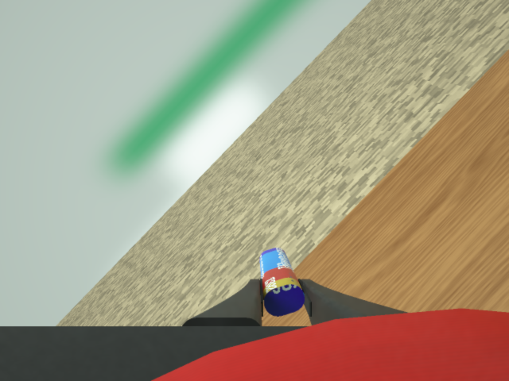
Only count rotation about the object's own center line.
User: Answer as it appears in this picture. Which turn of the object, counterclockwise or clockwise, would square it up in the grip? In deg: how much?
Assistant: 17° clockwise
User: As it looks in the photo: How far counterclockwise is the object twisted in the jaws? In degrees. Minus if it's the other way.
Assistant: 17
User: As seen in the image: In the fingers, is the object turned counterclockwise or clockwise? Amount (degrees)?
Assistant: 17° counterclockwise
